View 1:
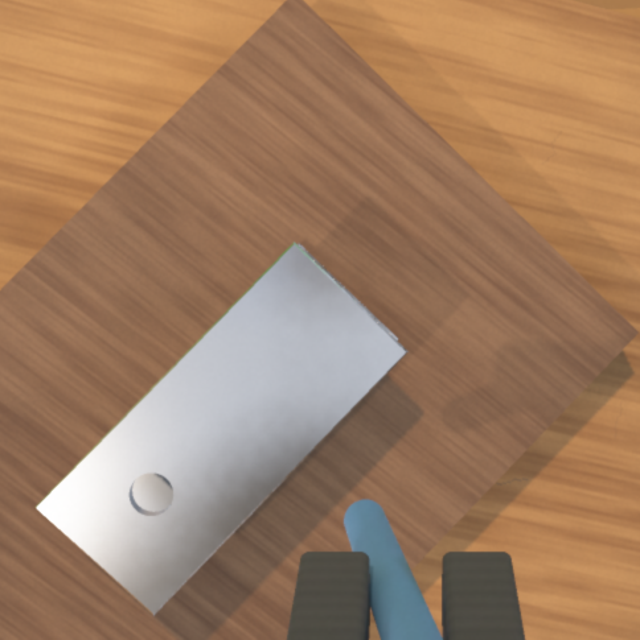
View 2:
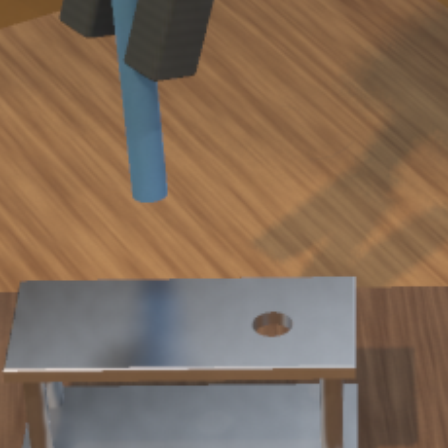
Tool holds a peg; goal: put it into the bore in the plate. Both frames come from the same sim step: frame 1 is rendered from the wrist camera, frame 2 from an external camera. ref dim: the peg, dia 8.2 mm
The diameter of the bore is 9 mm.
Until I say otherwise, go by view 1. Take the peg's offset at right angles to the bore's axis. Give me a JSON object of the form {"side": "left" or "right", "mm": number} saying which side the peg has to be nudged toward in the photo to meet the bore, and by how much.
{"side": "left", "mm": 43.5}
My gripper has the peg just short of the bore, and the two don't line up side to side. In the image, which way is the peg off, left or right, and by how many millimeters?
Right, 43.5 mm
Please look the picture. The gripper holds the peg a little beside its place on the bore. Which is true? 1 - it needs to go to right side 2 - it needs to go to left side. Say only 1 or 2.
2
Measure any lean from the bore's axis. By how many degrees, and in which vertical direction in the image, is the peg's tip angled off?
3° up
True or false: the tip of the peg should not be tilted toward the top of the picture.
True
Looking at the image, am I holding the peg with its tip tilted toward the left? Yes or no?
Yes
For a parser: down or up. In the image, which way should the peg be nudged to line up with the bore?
up
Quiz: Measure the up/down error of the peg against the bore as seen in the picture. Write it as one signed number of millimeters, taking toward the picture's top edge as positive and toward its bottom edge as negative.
-2.7 mm
